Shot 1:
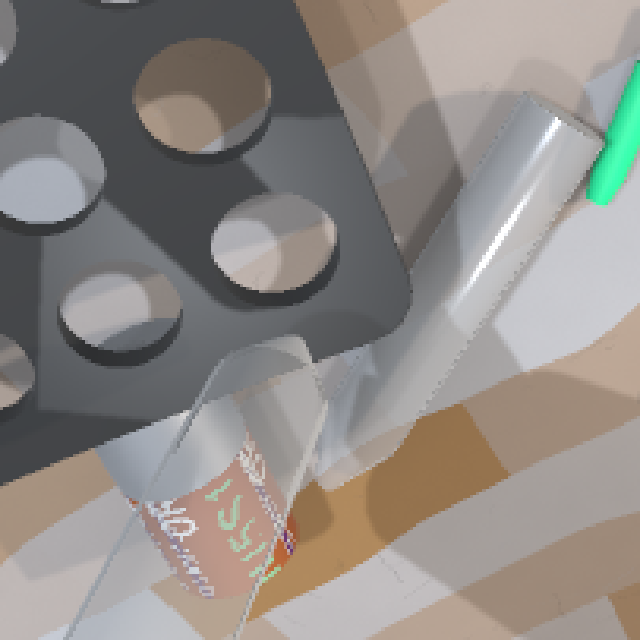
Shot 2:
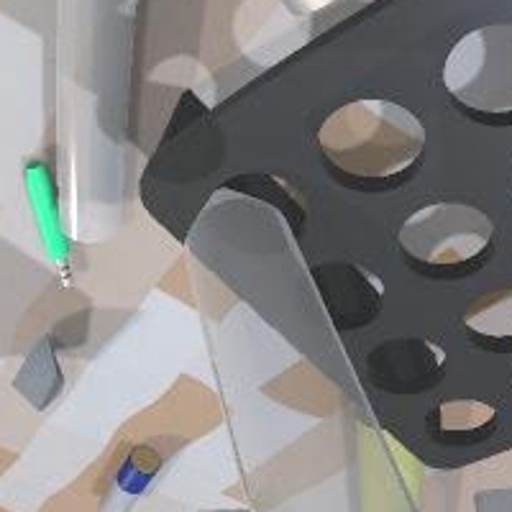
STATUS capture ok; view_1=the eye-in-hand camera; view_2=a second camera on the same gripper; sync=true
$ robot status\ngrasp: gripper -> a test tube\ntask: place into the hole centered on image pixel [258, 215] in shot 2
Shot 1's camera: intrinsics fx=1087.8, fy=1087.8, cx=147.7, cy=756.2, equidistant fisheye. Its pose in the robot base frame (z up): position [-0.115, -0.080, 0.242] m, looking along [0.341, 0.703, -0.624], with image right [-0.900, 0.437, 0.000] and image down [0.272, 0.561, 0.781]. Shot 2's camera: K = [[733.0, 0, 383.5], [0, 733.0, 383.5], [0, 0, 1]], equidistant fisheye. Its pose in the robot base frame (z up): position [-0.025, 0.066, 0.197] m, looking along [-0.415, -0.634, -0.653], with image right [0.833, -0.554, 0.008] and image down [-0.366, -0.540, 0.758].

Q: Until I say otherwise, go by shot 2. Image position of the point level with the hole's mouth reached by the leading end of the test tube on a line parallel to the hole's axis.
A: (231, 168)

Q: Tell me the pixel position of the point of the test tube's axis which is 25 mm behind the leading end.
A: (245, 268)

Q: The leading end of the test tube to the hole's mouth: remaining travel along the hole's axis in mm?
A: 11 mm

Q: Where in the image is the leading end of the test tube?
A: (223, 198)

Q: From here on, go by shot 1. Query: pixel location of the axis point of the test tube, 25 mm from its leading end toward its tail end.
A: (255, 423)

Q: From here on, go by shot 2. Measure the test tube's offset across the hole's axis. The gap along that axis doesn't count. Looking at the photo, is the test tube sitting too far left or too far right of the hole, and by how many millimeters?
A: Too far left, 8 mm

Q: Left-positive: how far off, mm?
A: 8 mm

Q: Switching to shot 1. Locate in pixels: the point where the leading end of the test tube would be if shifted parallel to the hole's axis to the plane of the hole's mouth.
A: (286, 316)

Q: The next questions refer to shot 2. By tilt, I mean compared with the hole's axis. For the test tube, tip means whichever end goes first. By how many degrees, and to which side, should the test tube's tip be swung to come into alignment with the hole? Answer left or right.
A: 17 degrees, right

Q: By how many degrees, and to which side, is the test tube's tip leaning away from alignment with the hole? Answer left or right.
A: 17 degrees, left

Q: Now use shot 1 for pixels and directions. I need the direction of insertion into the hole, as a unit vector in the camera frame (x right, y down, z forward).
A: [0.00, -0.78, 0.62]

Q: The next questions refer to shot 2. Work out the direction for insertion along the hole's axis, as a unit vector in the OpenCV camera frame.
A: [-0.01, -0.76, 0.65]

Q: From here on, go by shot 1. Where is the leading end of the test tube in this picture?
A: (292, 347)

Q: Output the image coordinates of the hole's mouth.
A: (276, 251)

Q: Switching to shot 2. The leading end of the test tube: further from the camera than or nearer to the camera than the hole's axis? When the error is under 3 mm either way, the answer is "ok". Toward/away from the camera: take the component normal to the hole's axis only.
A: Nearer

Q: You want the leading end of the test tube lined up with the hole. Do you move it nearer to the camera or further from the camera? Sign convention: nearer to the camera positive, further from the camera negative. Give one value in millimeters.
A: -11

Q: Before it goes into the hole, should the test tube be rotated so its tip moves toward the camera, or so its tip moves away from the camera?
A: It should be rotated so its tip moves toward the camera.

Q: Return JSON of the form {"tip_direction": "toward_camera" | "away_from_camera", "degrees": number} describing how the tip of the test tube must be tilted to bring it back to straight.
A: {"tip_direction": "toward_camera", "degrees": 10}

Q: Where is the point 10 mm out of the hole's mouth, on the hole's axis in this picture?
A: (252, 243)

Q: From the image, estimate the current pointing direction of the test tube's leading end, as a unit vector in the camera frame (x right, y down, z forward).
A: [-0.33, -0.67, 0.66]
